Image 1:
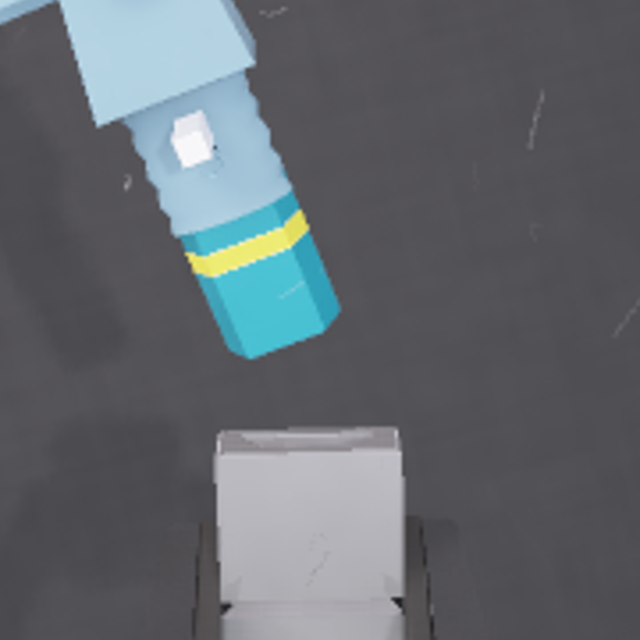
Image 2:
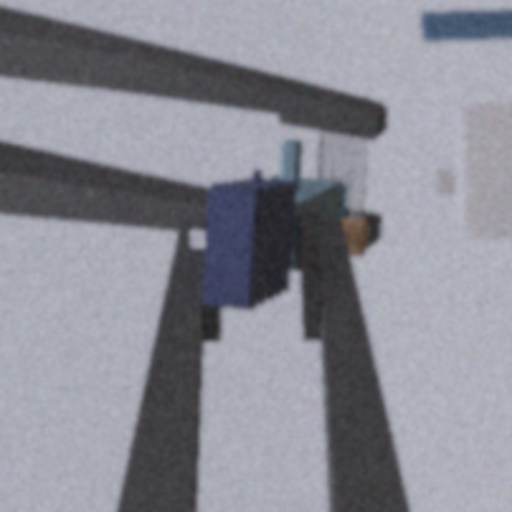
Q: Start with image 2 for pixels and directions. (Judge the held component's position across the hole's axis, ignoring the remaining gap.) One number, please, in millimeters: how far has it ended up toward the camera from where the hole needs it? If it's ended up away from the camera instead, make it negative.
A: +1.8 mm
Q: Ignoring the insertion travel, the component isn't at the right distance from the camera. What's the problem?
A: It's too close to the camera.
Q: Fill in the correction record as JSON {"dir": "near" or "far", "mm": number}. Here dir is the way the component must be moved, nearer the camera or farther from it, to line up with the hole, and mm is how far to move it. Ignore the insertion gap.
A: {"dir": "far", "mm": 1.8}
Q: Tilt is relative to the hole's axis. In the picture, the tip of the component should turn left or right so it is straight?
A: left
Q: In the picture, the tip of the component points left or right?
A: right
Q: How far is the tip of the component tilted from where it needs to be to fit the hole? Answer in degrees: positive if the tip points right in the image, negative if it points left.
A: +10°
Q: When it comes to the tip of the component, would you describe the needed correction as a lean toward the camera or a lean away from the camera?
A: Toward
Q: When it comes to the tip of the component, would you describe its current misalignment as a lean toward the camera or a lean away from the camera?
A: Away
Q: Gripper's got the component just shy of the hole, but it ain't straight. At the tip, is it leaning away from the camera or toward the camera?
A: Away
